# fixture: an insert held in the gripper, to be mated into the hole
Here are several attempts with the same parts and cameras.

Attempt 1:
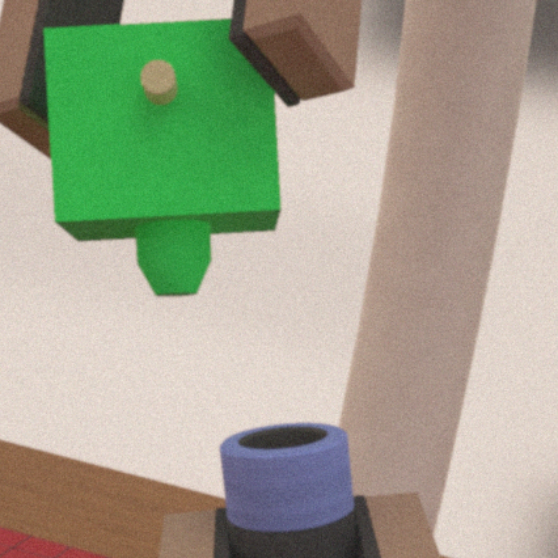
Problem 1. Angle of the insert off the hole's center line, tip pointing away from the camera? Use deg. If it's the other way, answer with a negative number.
-9

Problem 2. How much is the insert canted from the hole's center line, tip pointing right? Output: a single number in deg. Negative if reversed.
-3

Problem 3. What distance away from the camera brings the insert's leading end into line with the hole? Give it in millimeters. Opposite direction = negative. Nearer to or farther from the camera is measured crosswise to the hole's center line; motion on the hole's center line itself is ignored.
-0.7

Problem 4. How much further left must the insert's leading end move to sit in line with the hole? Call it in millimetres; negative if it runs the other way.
-10.6

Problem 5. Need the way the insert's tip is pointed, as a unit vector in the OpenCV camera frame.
[0.05, 1.00, 0.00]

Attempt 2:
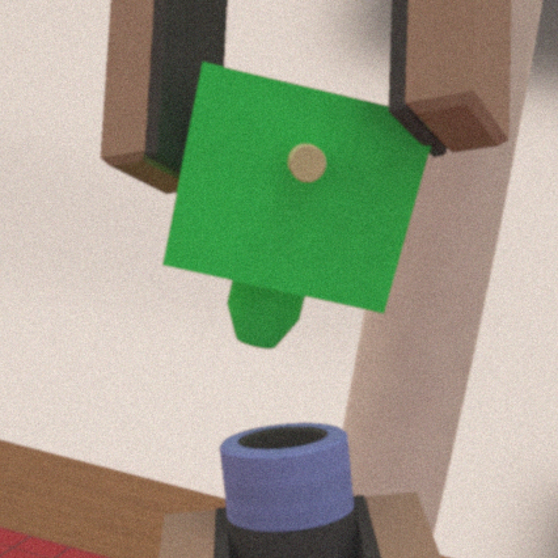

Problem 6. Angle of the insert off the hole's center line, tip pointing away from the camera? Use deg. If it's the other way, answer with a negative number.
+8

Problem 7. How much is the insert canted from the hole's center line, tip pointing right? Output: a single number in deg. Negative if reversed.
-19

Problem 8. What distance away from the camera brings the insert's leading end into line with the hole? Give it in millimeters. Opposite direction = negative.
-1.1

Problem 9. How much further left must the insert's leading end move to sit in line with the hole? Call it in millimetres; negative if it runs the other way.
-2.0

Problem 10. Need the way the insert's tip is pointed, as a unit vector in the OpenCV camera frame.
[-0.22, 0.93, 0.29]

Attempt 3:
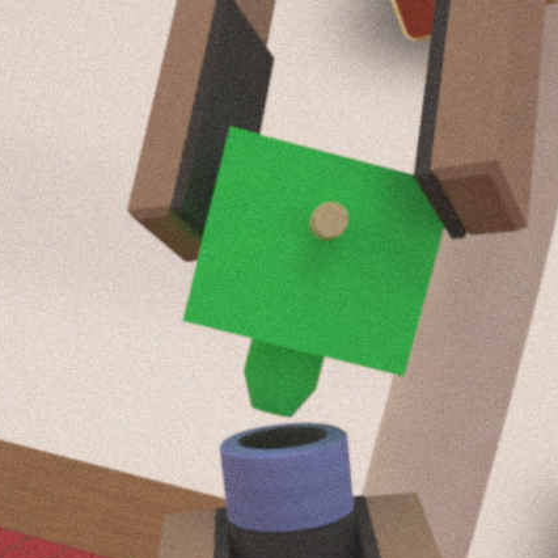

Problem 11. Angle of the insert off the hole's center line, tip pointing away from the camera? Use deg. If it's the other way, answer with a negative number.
-5

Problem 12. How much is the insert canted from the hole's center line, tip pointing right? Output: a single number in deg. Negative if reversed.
-20

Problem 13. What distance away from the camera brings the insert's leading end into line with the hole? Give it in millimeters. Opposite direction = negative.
+2.2

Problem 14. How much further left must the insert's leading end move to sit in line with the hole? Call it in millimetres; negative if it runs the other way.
-1.0

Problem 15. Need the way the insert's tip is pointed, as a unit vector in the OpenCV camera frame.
[-0.24, 0.97, 0.08]

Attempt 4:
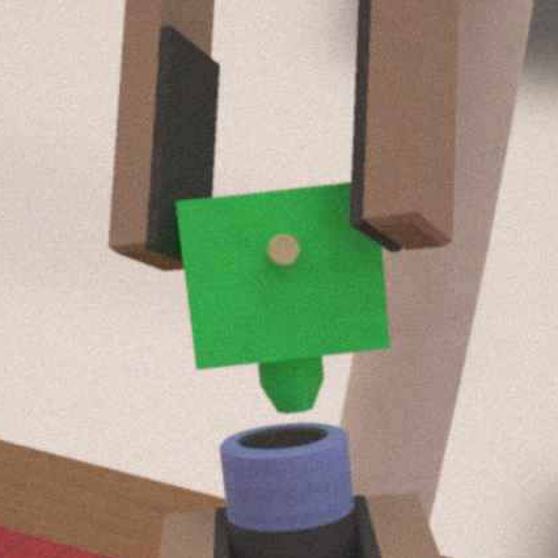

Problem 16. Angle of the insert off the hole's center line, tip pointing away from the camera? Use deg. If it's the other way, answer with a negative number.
0

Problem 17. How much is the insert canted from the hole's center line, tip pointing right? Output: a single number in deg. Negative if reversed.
0

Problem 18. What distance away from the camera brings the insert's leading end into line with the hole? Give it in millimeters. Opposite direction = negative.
-14.5

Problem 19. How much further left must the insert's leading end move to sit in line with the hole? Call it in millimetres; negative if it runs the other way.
+1.9

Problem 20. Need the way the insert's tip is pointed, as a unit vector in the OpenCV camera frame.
[0.11, 0.98, 0.17]

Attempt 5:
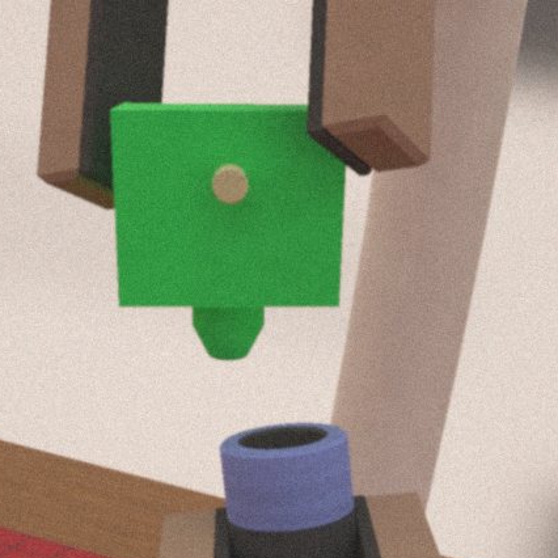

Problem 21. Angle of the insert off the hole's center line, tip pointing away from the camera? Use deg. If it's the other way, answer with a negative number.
+11

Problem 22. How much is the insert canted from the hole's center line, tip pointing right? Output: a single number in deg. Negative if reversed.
-7

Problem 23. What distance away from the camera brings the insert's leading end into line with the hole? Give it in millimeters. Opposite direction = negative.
-4.3

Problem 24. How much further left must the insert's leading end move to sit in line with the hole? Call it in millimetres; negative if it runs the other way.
-5.5

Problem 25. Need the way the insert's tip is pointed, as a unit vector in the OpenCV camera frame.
[-0.01, 0.94, 0.35]

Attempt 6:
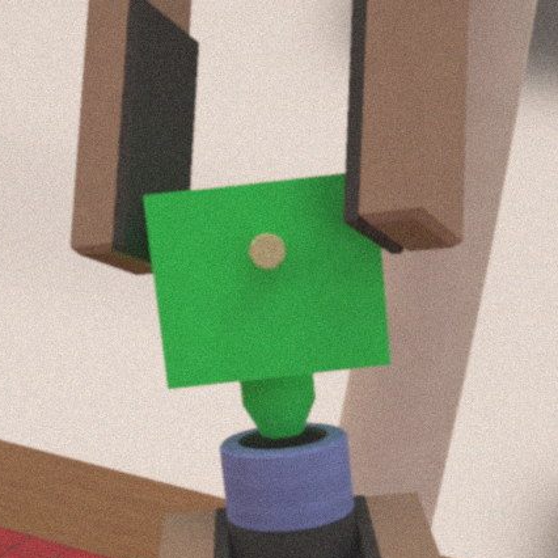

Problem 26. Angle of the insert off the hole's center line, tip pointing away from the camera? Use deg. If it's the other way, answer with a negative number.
0

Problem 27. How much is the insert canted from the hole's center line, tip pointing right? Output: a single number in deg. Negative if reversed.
0

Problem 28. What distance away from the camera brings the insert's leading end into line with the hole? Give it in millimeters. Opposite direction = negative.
0.0

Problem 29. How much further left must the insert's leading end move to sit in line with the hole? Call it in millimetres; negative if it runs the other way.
0.0

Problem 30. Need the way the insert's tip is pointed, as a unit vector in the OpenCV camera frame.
[0.11, 0.98, 0.17]

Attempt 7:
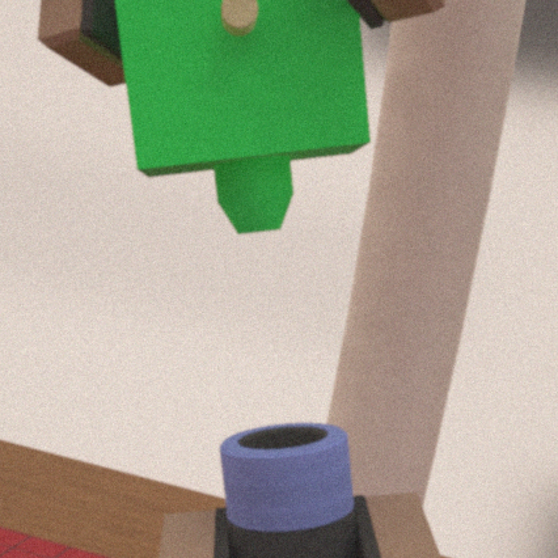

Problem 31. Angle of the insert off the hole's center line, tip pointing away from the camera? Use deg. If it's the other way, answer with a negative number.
0

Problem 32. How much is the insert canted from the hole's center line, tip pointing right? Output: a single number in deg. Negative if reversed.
0

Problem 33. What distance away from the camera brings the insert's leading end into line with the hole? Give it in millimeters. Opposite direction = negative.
+0.4

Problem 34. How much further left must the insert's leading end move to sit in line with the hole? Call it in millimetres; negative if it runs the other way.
-0.2

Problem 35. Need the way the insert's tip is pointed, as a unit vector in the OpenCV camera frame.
[0.11, 0.98, 0.17]

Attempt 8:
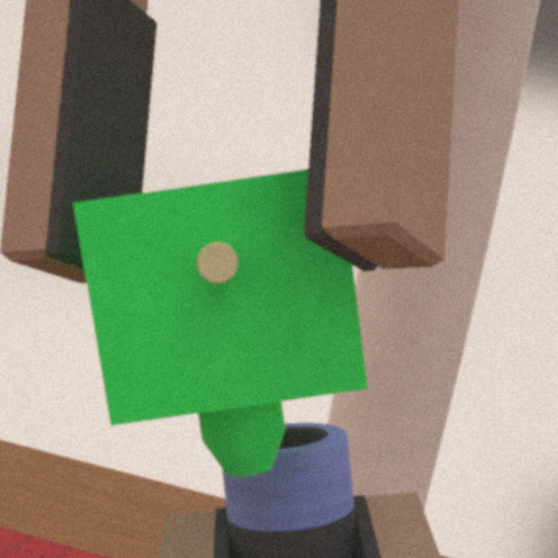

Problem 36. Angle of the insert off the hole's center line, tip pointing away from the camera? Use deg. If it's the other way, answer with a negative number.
-1

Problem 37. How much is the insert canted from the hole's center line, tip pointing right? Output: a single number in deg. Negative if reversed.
+2

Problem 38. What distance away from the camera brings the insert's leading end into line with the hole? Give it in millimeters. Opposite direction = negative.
+13.4

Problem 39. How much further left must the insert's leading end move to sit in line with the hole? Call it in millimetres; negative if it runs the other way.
-4.1

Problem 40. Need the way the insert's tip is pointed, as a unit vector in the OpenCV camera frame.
[0.14, 0.98, 0.15]
